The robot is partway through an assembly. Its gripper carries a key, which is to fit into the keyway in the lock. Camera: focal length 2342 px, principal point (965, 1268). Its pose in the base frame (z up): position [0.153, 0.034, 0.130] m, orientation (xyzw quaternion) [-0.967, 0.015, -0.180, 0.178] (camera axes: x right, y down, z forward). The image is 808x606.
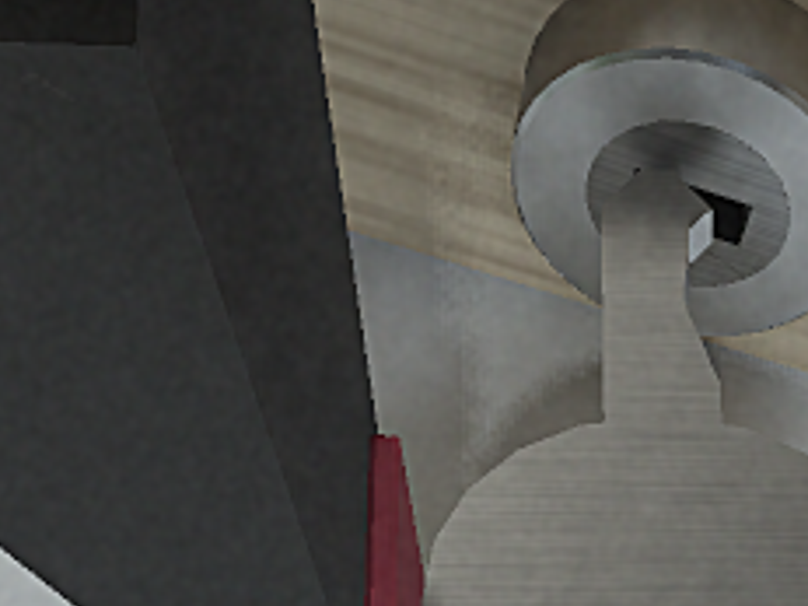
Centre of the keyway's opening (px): (688, 206)
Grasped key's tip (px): (657, 187)
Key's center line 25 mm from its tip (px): (666, 524)
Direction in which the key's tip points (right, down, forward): [-0.07, -0.93, 0.35]
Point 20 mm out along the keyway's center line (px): (653, 458)
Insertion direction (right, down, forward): [0.06, -0.92, 0.39]
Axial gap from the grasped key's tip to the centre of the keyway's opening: 1.4 mm
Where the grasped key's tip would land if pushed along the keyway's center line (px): (659, 170)
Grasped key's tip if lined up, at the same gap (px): (686, 223)
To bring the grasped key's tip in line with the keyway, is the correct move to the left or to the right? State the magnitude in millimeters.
Right, 2.0 mm
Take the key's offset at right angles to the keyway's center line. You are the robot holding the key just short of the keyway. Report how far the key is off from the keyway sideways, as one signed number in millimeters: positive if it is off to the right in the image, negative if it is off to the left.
-2.0 mm
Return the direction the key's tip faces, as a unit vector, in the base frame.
[0.03, 1.00, 0.00]
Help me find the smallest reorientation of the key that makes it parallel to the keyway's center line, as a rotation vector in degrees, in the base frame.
[0, 0, -7]
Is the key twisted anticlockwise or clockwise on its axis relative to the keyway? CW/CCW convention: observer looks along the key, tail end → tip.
Anticlockwise
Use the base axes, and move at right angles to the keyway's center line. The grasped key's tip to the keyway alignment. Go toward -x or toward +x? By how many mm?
+x, 2.3 mm
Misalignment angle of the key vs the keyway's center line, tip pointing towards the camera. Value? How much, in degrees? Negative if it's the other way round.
1
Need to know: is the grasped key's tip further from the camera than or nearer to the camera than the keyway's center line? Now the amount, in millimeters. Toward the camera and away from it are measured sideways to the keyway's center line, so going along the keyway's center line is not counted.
Nearer, 2.3 mm
